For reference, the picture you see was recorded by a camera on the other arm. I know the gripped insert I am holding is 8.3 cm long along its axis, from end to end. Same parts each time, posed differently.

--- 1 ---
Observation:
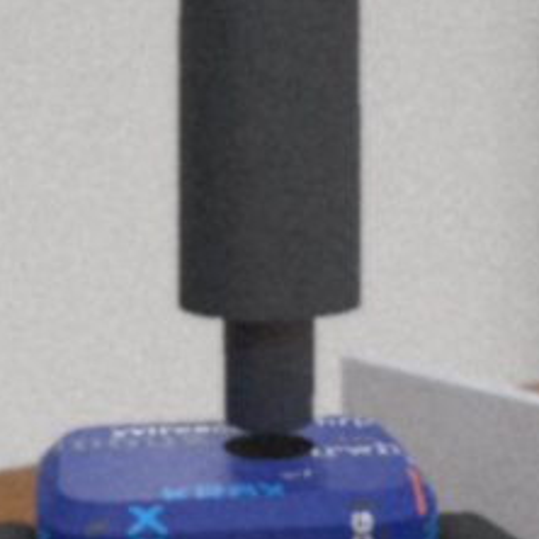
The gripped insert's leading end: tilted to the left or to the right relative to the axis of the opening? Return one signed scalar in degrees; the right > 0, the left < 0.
0

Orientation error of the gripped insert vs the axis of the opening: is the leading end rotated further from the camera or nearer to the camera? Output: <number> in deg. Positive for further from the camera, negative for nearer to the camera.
0
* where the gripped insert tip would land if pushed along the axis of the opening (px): (268, 445)
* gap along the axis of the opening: 2.8 mm

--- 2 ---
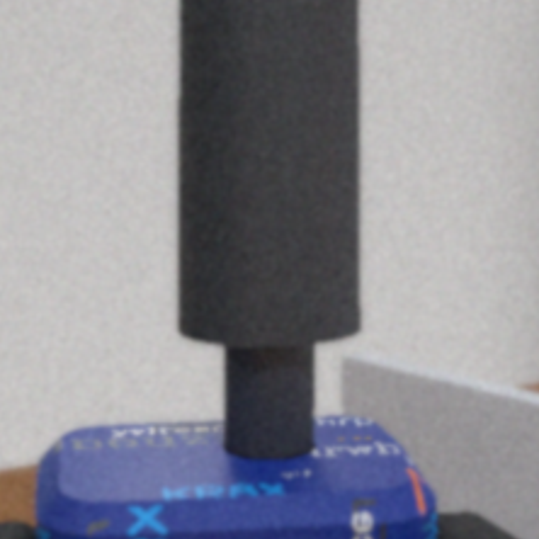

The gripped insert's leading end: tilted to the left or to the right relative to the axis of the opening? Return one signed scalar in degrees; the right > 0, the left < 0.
0

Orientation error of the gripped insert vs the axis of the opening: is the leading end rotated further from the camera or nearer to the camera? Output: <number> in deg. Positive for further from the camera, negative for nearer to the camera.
0
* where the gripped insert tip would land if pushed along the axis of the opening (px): (269, 445)
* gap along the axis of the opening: 0.1 mm

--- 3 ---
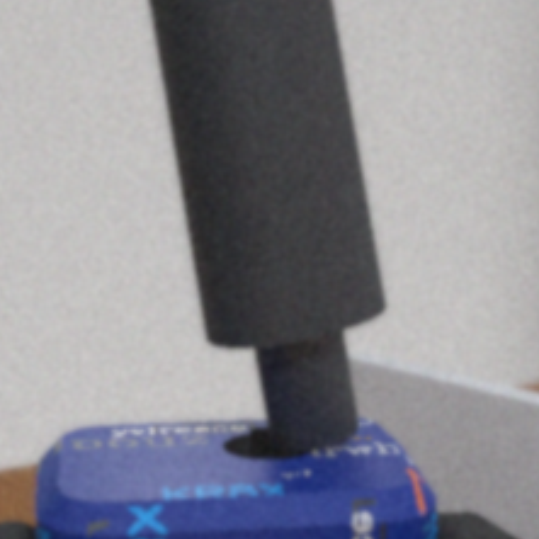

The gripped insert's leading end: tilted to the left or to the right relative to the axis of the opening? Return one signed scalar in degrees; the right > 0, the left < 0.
10

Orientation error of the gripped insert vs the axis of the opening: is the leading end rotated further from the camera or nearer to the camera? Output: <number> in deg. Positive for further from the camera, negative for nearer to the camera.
1
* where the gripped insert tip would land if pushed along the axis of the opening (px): (315, 443)
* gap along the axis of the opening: 0.9 mm

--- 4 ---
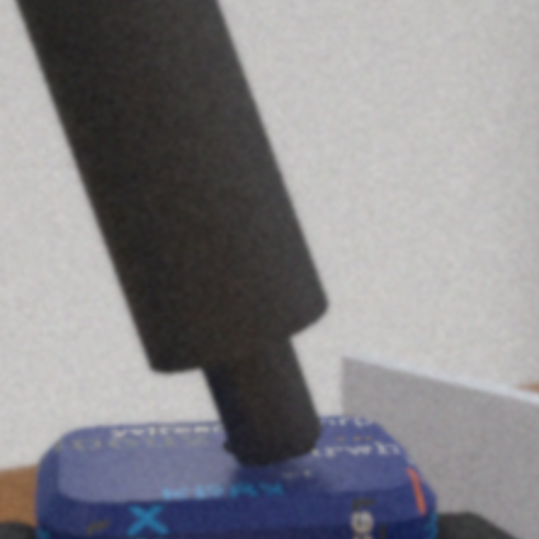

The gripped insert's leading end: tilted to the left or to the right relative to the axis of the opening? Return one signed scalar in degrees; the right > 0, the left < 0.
19

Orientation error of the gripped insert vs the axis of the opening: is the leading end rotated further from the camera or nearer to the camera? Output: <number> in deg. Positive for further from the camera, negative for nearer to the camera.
4
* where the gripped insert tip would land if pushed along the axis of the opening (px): (279, 462)
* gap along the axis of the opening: 1.9 mm

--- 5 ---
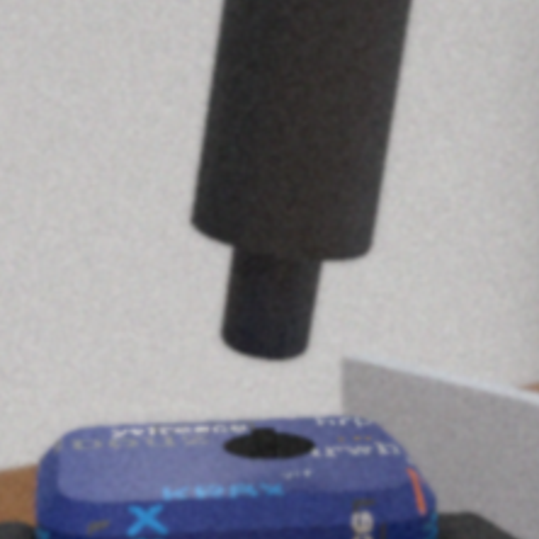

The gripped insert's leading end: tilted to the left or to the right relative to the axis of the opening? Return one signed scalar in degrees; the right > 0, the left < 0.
-8

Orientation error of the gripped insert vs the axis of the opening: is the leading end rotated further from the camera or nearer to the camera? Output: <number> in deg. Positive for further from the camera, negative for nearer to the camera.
10
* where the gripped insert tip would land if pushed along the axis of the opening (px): (264, 434)
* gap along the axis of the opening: 10.1 mm

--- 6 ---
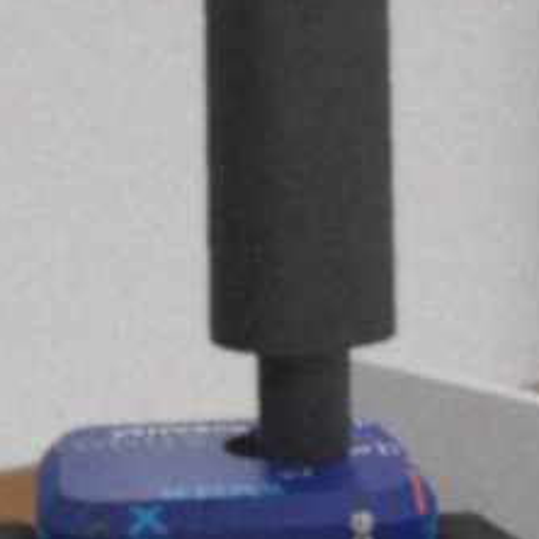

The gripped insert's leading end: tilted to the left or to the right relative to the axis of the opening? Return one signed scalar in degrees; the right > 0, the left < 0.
1

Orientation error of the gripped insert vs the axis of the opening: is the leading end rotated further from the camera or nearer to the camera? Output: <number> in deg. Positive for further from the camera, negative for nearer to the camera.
0
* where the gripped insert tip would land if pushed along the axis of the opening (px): (304, 455)
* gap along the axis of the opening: 0.3 mm

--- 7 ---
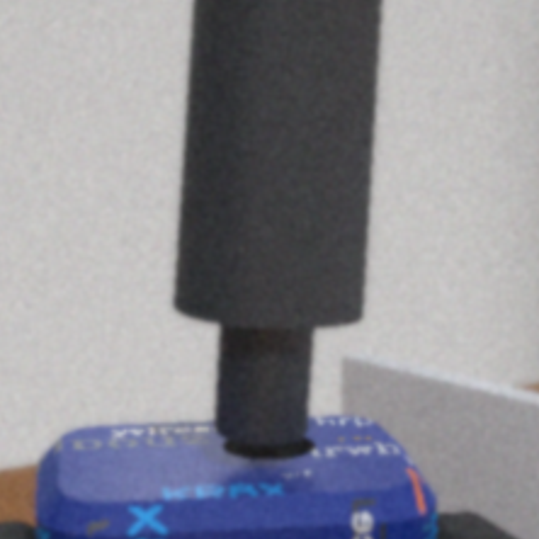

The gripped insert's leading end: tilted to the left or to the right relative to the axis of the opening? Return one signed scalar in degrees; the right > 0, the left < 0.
-4

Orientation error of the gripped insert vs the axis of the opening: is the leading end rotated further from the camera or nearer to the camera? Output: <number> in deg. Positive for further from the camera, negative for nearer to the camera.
0
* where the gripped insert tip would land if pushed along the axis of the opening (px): (260, 462)
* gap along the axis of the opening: 3.3 mm
